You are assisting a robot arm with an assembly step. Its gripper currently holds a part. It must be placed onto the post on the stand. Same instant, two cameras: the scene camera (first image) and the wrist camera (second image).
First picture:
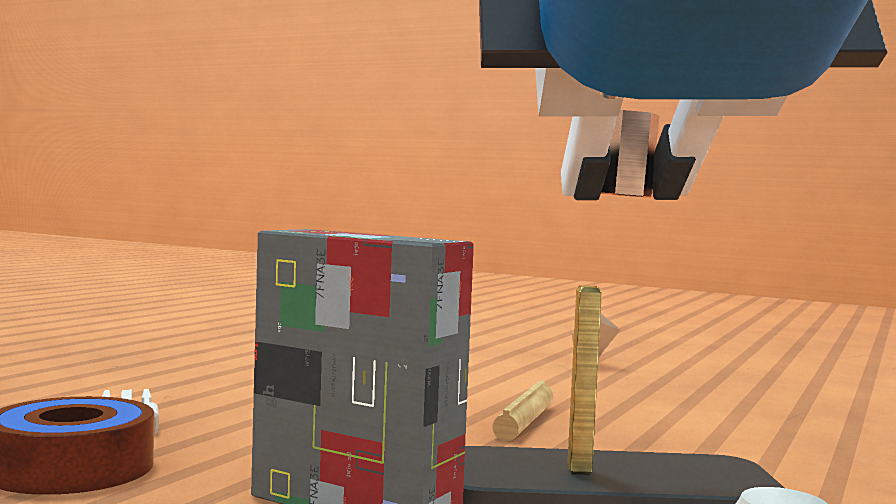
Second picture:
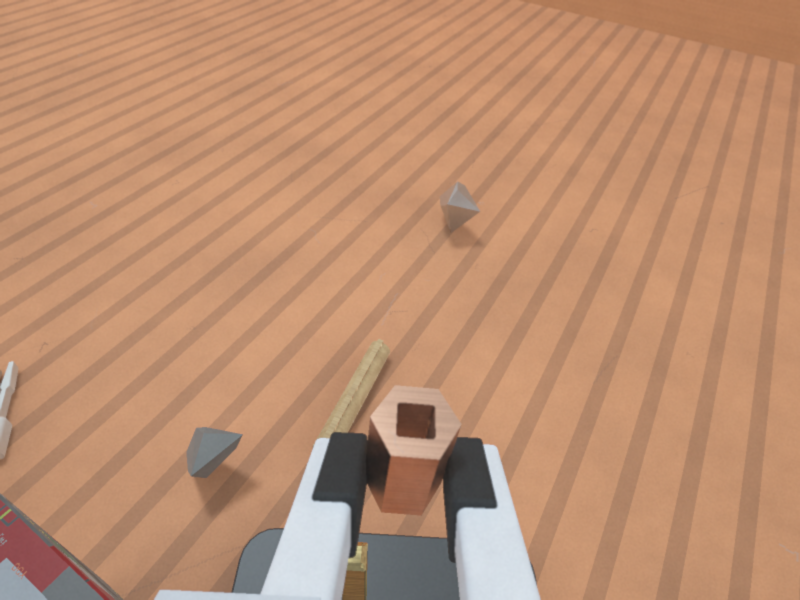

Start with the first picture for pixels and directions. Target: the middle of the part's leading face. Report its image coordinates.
[624, 195]

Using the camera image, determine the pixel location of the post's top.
[589, 286]

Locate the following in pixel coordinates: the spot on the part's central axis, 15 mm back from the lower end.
[629, 143]

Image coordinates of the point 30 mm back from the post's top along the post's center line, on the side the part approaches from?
[594, 179]

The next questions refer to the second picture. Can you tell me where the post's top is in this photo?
[353, 554]

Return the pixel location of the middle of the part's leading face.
[402, 480]

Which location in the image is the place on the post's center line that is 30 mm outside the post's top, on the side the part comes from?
[350, 500]

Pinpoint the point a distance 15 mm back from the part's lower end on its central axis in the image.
[410, 444]

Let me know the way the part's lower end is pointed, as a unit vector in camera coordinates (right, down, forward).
[-0.10, 0.69, 0.72]

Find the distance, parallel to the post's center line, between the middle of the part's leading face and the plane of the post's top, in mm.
25.9 mm

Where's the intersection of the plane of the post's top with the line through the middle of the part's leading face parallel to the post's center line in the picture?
[396, 528]

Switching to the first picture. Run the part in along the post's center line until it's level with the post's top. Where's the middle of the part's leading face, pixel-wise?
[619, 285]

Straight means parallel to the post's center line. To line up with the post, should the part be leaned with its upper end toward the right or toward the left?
Its upper end should be leaned toward the left.

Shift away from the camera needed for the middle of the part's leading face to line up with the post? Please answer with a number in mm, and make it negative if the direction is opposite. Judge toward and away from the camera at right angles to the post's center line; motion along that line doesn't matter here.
-8.0

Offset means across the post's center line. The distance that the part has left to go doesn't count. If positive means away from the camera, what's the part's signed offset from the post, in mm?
+8.0 mm

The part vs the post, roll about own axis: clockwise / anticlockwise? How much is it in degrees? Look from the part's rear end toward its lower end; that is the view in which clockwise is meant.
0 deg

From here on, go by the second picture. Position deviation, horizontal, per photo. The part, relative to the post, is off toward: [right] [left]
Right
